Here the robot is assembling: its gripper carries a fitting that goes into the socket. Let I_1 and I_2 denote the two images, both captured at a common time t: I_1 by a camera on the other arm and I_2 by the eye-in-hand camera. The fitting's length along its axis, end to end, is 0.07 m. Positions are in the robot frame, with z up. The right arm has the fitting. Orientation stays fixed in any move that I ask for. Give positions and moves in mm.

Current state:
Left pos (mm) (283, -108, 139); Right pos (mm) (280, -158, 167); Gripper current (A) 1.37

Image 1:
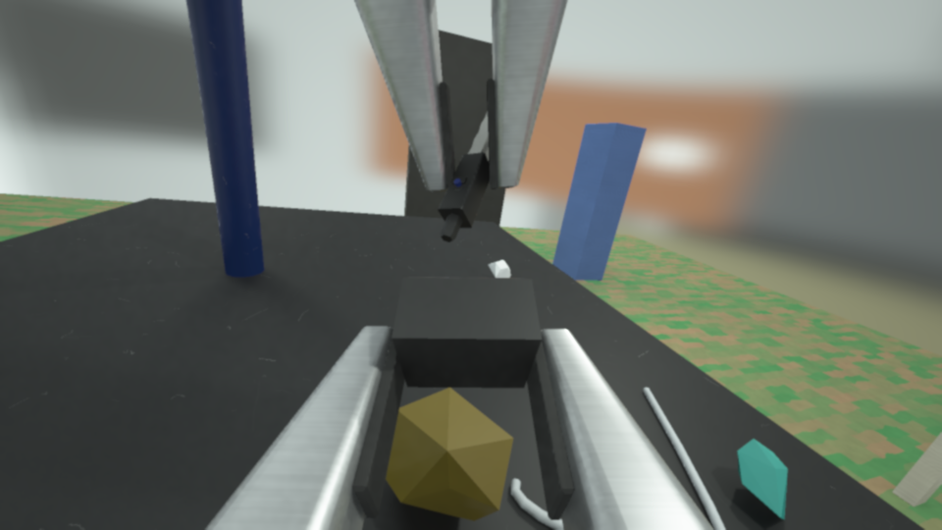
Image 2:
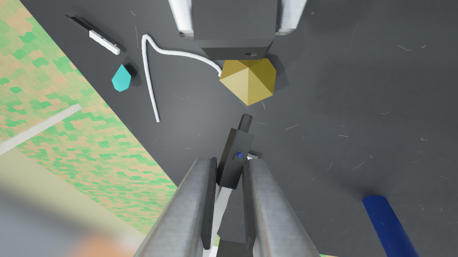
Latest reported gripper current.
1.37 A
